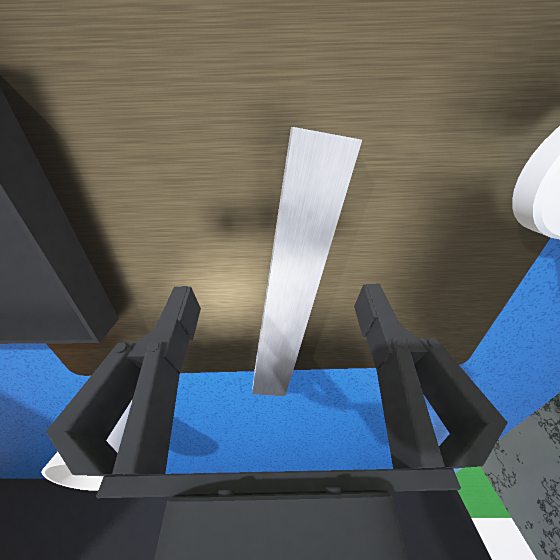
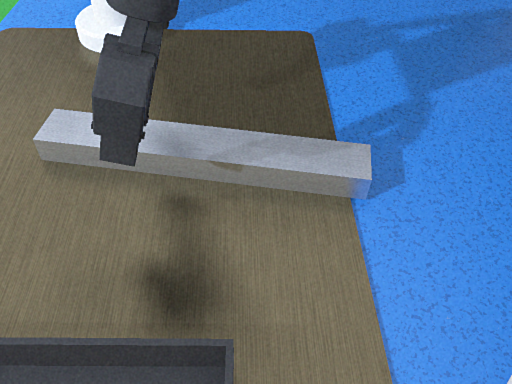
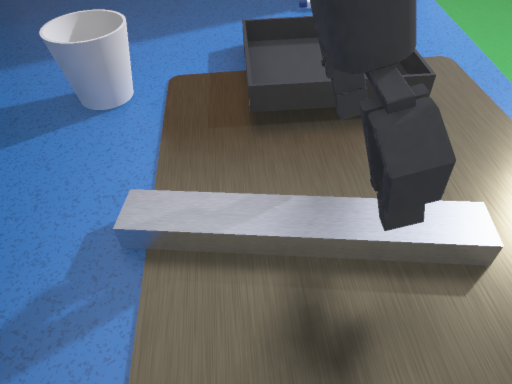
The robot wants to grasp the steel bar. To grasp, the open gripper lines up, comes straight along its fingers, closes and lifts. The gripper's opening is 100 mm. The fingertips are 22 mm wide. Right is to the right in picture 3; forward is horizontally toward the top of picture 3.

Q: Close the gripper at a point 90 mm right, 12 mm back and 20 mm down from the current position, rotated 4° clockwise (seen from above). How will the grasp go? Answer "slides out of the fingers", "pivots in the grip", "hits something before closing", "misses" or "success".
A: misses
